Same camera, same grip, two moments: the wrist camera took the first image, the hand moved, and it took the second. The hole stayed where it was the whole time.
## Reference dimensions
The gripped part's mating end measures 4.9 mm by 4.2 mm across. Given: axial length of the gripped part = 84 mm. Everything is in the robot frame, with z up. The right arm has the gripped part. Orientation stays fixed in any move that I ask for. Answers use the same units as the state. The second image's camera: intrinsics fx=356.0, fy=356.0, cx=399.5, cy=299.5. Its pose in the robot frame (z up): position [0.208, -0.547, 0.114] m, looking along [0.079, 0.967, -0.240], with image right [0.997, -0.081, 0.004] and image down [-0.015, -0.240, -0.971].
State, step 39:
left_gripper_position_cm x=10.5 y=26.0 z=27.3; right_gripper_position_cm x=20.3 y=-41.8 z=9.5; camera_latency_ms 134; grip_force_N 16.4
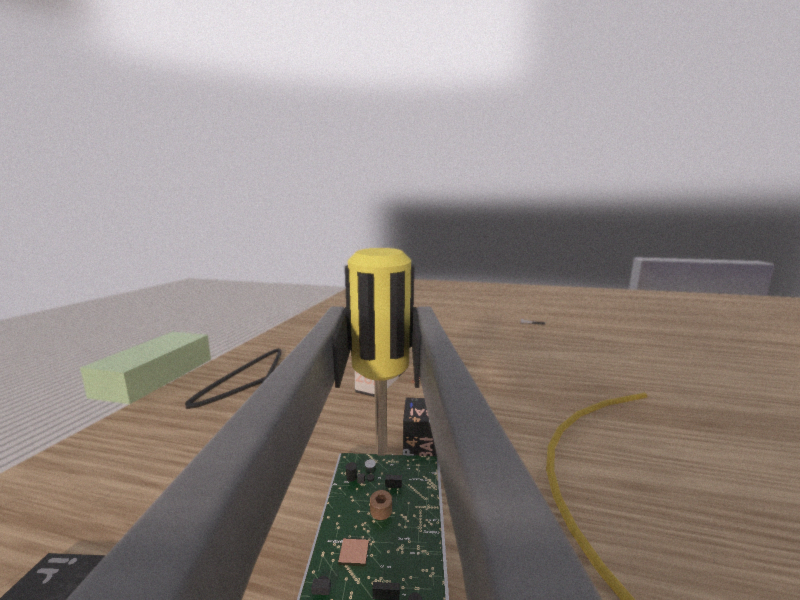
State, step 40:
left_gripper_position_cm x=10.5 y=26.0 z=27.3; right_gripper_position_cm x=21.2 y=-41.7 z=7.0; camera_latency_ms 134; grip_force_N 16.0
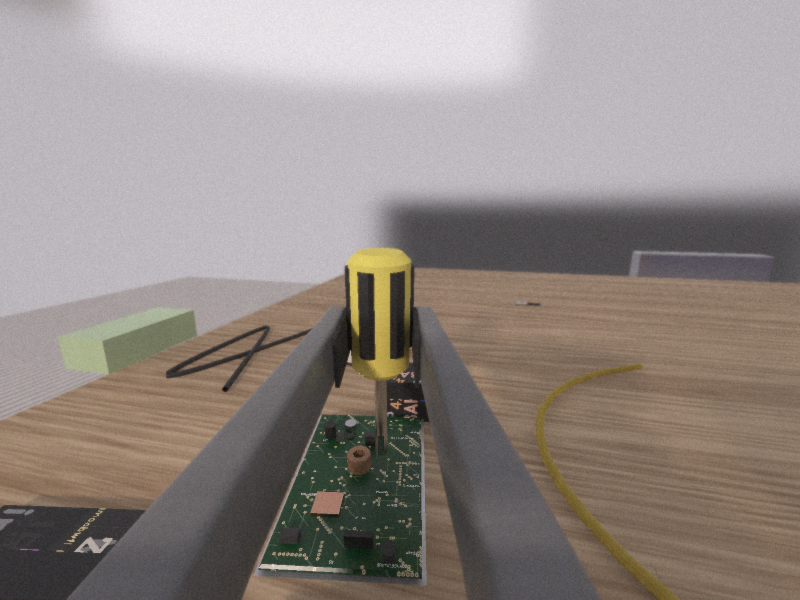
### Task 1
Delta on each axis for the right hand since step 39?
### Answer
x=0.9 y=0.1 z=-2.5
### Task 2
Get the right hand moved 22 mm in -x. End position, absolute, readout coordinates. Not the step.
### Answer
x=19.0 y=-41.7 z=7.0
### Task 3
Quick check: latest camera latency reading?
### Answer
134 ms
